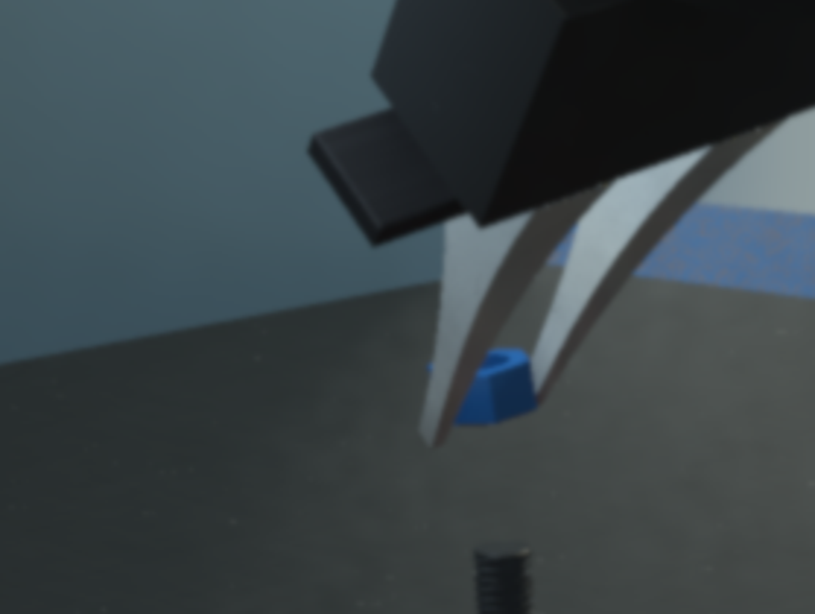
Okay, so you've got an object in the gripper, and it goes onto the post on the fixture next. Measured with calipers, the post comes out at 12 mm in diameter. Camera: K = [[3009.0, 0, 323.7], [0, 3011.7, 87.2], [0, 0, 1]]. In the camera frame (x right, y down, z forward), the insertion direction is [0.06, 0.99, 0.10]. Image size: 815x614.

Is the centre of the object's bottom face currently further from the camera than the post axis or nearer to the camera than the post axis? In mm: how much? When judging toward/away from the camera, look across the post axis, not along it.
Hard to tell from this view: probably between 20 mm further and 30 mm further. I'd look again from closer, or from another side.

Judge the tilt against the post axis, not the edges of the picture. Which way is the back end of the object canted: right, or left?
It's canted left.

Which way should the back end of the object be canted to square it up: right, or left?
It should be canted right.

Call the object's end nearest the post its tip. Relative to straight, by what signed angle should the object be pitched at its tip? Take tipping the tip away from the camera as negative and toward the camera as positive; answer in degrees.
+2.7°

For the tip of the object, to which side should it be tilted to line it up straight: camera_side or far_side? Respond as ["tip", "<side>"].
["tip", "camera_side"]

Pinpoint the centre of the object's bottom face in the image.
[486, 411]

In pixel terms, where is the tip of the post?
[502, 547]

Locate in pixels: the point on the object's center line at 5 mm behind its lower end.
[482, 387]

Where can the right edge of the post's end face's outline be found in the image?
[531, 546]

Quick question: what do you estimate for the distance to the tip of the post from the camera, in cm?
59.3 cm

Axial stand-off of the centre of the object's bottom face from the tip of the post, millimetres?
22 mm

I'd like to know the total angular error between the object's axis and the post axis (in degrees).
5.7 degrees
